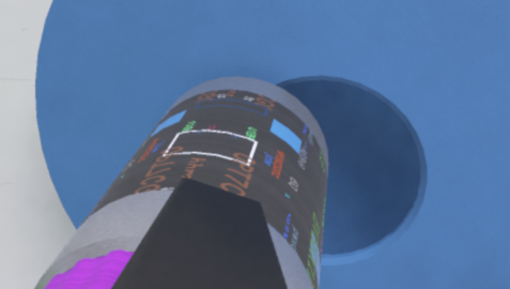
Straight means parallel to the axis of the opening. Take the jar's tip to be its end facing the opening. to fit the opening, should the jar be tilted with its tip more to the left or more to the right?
right
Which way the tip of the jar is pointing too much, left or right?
It points too much to the left.
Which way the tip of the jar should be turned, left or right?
It should be turned to the right.
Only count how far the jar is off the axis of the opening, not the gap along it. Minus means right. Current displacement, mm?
27 mm
